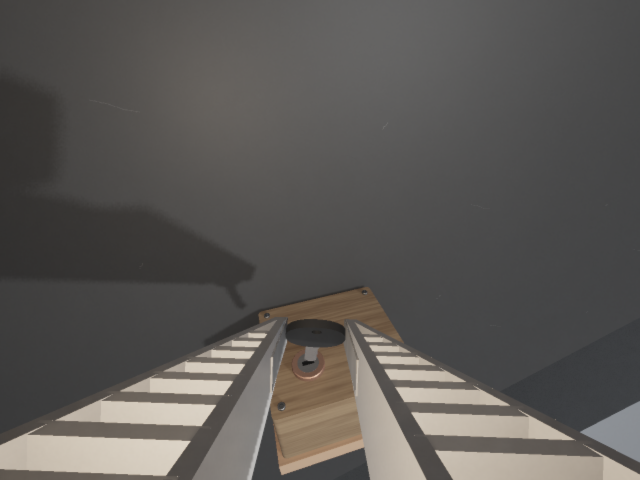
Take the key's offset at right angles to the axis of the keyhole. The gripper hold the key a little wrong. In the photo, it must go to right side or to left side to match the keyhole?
Left side

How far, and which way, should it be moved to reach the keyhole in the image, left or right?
1 mm left

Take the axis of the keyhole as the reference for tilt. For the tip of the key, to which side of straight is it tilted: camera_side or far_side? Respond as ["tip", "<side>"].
["tip", "far_side"]

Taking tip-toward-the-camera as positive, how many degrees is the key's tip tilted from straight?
-21 degrees

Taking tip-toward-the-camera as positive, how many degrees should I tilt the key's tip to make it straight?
21 degrees

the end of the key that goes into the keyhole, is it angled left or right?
left

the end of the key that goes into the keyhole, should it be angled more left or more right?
right

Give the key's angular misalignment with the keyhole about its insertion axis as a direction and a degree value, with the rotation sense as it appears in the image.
clockwise 17 deg

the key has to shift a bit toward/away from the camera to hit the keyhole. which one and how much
away, 9 mm

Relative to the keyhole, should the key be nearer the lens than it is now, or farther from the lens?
Farther

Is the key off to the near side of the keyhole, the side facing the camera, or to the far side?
near
